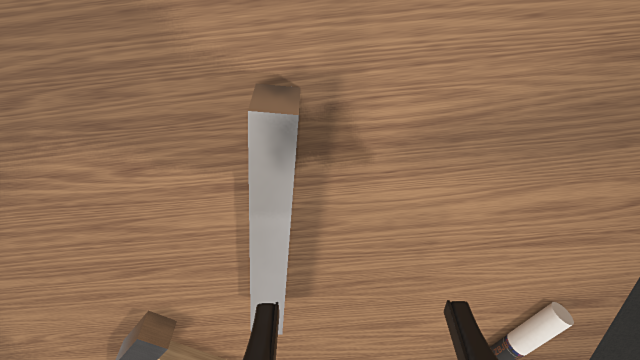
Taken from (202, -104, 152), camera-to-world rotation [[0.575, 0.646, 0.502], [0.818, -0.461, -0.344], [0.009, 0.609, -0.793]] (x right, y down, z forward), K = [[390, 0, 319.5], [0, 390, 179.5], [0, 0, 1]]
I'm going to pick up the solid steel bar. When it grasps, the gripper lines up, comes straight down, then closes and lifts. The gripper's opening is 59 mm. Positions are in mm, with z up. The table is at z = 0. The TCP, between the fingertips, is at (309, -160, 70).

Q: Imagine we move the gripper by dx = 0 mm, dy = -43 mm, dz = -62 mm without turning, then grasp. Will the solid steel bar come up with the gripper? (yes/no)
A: yes

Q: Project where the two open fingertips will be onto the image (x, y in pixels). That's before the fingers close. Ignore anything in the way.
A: (223, 232) and (337, 231)

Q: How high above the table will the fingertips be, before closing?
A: 8 mm

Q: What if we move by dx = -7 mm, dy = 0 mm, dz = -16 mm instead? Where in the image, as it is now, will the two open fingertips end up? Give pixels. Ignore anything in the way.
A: (271, 262) and (427, 260)

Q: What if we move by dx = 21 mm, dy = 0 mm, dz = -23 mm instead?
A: (314, 285) and (452, 284)

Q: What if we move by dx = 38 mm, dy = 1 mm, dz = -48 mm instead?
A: (334, 259) and (452, 257)

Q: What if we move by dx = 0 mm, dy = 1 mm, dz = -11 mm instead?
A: (283, 280) and (439, 279)

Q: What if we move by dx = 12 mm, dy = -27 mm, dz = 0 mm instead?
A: (244, 345) and (394, 343)
